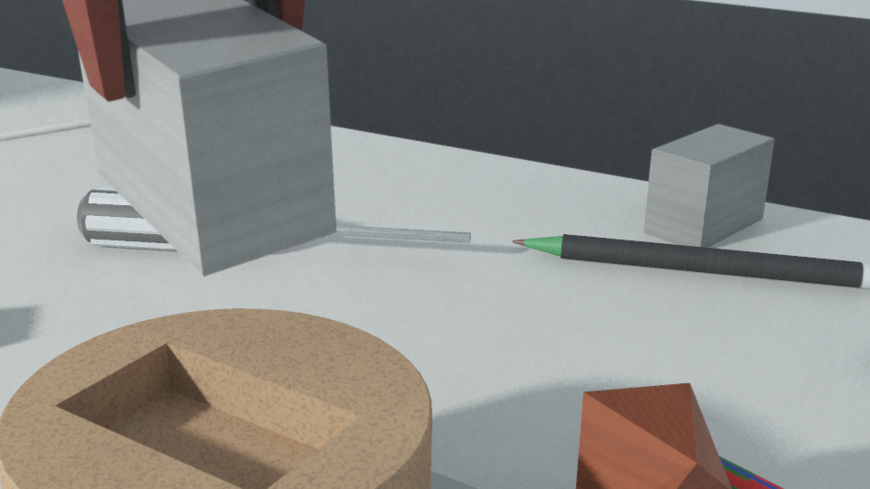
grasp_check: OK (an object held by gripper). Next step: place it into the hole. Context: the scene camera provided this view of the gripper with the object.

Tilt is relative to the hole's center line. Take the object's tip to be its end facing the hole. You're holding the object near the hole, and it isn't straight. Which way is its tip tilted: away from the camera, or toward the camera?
away
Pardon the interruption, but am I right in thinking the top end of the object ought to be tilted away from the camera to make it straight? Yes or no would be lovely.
Yes
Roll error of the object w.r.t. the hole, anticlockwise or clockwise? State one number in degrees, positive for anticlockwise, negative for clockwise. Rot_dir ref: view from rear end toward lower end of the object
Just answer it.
-23
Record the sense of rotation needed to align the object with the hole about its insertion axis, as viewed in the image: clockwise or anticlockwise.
anticlockwise
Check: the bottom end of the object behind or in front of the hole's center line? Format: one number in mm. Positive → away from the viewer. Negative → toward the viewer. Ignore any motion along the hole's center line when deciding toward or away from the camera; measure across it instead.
-3.1
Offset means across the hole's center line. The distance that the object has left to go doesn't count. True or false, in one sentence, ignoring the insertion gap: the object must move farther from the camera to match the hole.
True, it must move farther from the camera.
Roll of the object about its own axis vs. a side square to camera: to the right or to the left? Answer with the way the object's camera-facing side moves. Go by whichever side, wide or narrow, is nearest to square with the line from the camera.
right
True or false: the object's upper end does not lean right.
true
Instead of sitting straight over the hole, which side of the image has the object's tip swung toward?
Right
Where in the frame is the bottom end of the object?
(211, 203)
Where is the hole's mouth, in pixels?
(207, 410)
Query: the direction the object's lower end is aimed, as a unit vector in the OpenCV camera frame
[0.01, 0.88, 0.48]
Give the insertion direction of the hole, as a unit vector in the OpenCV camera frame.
[-0.02, 0.92, 0.39]
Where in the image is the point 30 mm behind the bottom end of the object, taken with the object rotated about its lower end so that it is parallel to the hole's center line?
(202, 45)
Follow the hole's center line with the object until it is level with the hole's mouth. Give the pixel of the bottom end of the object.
(224, 417)
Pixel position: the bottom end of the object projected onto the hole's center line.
(193, 198)
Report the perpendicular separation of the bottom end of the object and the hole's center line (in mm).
4.6 mm
